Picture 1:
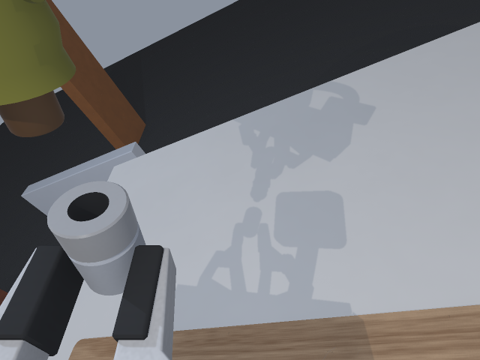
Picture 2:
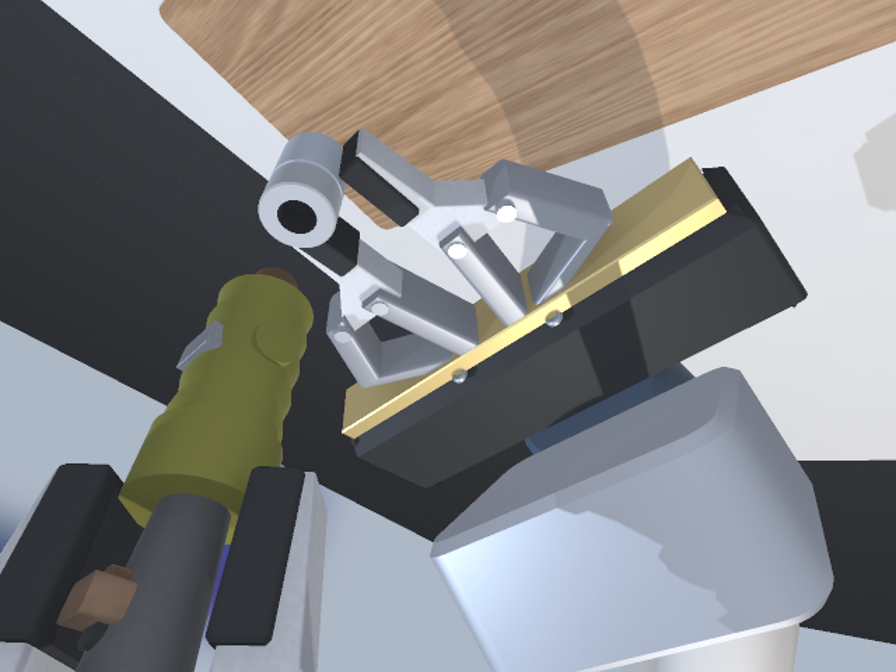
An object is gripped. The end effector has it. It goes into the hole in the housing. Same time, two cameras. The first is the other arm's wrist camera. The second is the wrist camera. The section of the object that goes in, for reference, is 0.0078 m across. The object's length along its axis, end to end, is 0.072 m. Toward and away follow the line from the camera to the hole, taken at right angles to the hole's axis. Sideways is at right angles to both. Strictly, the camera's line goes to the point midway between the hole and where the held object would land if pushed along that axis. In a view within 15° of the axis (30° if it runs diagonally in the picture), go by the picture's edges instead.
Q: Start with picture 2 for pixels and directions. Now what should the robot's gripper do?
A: Move the object 1.0 mm nearer to the camera. Then slide it straight in.
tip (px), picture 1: [38, 123]
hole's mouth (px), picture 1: [88, 206]
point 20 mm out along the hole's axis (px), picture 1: [46, 121]
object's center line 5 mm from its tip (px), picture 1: [23, 94]
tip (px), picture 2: [276, 283]
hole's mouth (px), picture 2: [297, 217]
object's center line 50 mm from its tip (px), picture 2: [180, 549]
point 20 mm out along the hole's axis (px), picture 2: [275, 278]
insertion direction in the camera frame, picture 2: [0.01, -0.70, 0.72]
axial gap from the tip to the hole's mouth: 20.2 mm
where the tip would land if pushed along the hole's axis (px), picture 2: [298, 222]
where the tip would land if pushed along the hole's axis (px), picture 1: [83, 209]
